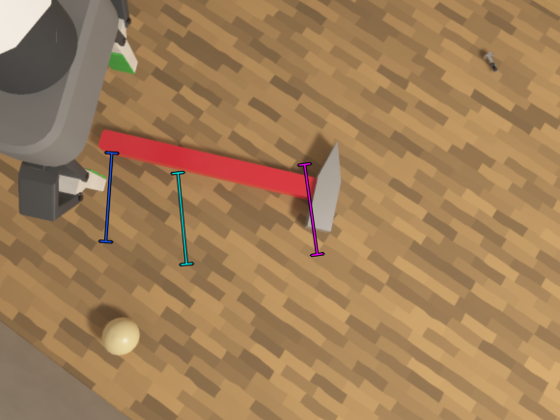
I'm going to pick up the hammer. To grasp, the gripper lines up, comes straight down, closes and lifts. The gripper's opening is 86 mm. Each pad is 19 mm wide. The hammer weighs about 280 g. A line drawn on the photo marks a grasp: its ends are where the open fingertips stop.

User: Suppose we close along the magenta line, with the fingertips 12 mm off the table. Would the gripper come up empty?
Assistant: No.
